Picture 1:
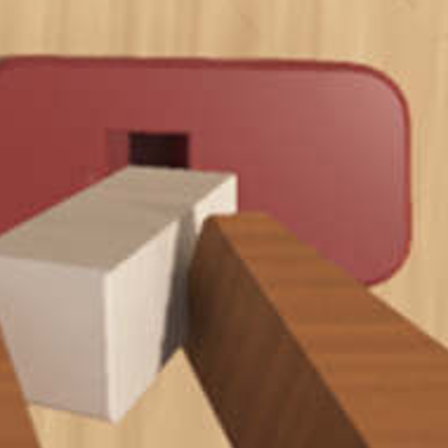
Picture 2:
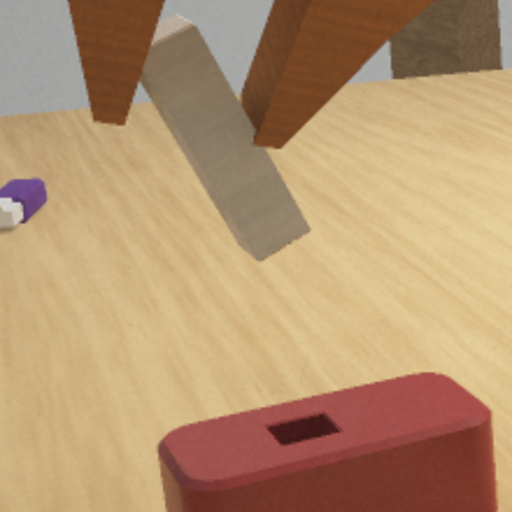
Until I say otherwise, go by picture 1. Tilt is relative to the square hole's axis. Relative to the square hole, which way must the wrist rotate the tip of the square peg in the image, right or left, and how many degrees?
Left, 23 degrees
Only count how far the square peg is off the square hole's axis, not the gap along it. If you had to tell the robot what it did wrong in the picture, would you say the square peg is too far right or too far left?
I'd say it's too far left.
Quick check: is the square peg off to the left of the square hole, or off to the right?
It's off to the left.
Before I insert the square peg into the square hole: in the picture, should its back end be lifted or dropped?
Lifted
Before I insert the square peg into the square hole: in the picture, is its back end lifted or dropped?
Dropped
